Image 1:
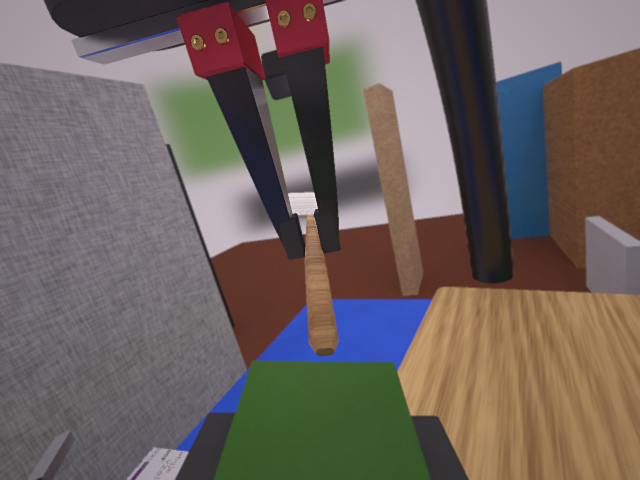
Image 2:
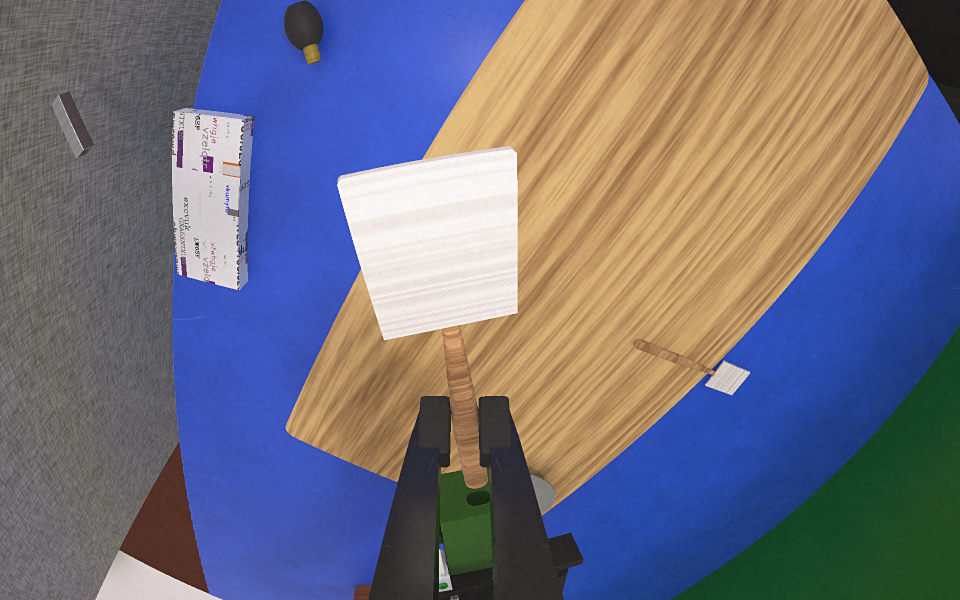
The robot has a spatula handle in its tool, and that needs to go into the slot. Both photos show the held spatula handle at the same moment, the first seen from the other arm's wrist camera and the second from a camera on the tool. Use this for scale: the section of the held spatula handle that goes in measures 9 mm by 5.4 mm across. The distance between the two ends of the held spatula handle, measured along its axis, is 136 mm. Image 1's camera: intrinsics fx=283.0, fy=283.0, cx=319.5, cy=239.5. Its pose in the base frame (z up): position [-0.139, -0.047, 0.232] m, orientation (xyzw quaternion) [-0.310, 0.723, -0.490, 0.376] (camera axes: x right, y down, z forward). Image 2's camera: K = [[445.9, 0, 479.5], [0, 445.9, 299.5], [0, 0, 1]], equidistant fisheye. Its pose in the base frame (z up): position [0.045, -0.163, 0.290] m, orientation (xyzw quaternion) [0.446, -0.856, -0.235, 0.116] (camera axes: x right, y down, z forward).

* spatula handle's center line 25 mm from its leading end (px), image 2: (472, 459)
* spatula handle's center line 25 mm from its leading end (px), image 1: (318, 295)
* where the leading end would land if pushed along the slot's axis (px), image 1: (325, 387)
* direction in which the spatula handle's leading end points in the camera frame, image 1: [0.08, 0.47, -0.88]
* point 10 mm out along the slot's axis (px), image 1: (327, 358)
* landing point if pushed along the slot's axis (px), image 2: (477, 498)
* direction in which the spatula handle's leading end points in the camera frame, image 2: [0.06, 0.70, 0.71]
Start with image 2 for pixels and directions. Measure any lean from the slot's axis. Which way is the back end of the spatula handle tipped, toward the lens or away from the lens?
Toward the lens
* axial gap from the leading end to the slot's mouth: 12.0 mm
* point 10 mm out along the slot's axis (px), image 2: (478, 486)
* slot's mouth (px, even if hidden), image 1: (327, 388)
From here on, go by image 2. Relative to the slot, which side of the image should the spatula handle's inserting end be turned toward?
Left
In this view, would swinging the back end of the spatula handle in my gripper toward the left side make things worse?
Yes
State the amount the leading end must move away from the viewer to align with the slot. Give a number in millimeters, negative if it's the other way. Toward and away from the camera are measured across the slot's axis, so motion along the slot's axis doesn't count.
0.3
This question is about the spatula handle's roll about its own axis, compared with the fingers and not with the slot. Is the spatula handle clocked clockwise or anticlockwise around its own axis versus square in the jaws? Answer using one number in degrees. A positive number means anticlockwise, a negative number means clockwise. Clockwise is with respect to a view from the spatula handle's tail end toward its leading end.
12
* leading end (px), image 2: (477, 484)
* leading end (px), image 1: (325, 352)
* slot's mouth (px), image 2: (478, 498)
